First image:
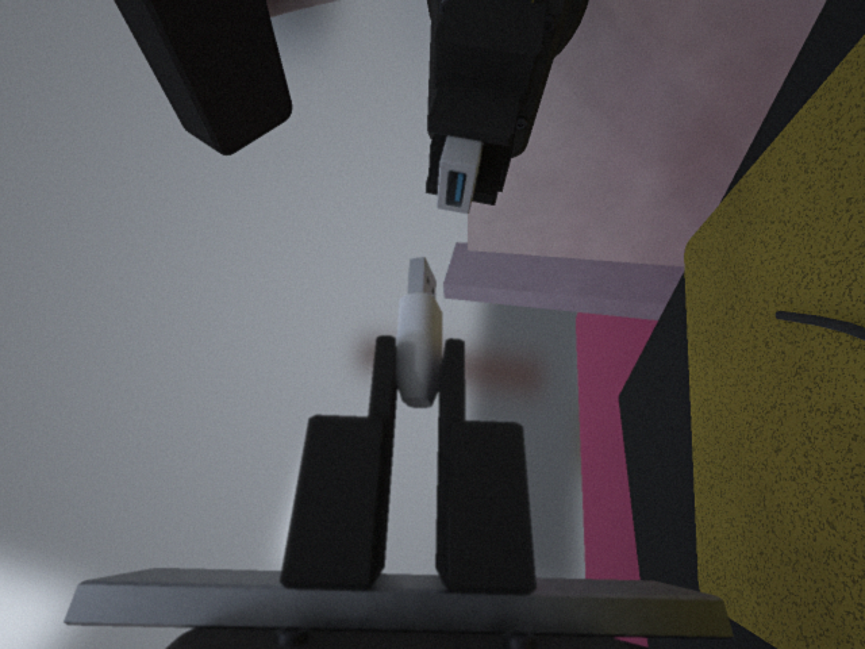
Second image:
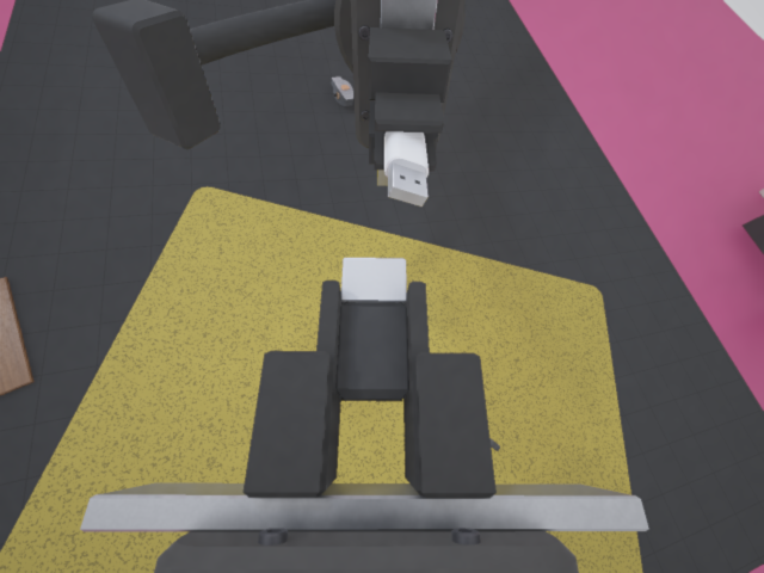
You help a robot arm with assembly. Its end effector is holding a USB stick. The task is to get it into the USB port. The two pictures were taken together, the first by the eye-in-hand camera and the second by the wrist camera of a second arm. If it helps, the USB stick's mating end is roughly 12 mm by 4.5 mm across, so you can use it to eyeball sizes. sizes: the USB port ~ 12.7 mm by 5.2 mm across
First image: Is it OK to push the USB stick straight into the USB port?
Not yet. Swing the USB stick's back end 10 degrees to the left, pivoting on its tip. Twist it 18 degrees clockwise, as seen from its back end. Shift the USB stick 3.2 mm to the right and 10.6 mm toward the viewer. Then slide it straight in.
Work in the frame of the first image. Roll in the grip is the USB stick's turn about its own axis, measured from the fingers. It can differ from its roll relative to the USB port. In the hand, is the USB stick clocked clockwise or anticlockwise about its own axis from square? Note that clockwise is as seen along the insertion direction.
anticlockwise
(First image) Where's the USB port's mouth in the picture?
(455, 189)
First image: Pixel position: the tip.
(423, 269)
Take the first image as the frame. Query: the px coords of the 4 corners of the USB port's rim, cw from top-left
(448, 169), (467, 173), (461, 207), (444, 204)
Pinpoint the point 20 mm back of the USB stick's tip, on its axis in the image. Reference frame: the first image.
(420, 332)
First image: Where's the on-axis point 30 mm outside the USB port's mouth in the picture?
(435, 272)
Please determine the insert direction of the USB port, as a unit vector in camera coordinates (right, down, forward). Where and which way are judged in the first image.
[0.20, -0.86, 0.47]
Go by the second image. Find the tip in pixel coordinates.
(408, 197)
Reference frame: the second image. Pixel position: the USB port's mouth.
(374, 266)
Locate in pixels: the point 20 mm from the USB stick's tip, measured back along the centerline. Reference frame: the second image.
(405, 158)
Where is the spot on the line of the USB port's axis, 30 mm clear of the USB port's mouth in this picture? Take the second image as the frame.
(375, 187)
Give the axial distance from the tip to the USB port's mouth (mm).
22.5 mm
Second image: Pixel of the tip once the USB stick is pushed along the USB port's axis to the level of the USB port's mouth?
(410, 259)
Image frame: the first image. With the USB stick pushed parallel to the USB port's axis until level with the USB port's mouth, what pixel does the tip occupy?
(438, 212)
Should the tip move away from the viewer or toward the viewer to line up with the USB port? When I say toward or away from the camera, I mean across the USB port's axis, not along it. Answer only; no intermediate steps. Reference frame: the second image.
away
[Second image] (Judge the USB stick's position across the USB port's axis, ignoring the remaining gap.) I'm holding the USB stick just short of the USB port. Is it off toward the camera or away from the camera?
It's off toward the camera.
